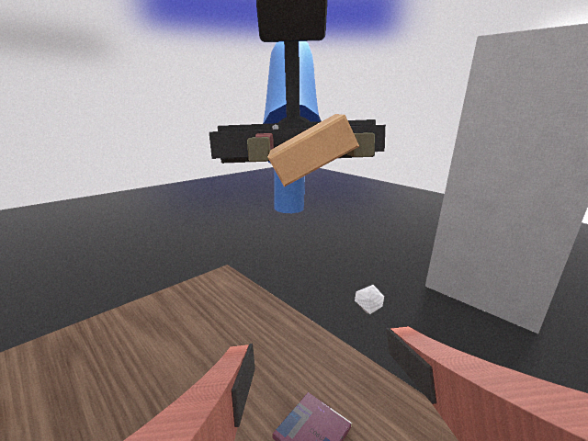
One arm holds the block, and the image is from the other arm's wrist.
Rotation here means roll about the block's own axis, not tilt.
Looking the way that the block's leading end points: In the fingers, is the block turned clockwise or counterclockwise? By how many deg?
26 deg clockwise
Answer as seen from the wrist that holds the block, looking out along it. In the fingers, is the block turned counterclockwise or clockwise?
Clockwise
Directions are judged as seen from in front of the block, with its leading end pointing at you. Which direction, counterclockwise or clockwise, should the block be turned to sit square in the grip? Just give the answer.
Clockwise
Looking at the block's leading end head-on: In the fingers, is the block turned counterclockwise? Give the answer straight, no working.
Yes
